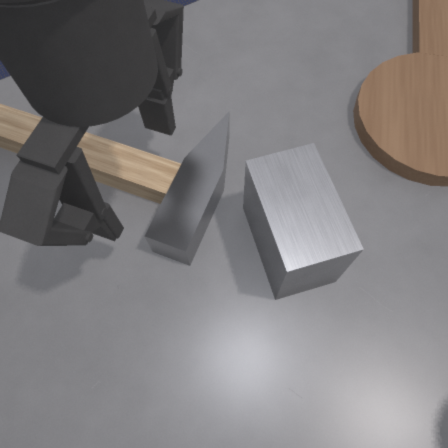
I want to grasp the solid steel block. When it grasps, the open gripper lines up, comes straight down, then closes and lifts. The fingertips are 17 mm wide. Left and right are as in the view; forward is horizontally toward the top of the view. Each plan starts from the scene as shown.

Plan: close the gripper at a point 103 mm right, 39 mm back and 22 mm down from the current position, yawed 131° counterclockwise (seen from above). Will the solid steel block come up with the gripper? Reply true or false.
true

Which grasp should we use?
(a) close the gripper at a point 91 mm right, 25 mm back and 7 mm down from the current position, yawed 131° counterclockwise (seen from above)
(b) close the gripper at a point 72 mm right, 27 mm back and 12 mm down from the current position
(a)

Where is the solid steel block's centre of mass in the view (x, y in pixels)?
(293, 225)

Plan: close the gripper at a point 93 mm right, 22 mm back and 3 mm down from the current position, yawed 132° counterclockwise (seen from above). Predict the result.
It's held firmly, and lifts cleanly.

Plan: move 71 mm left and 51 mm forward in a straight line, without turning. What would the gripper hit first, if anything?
Nothing
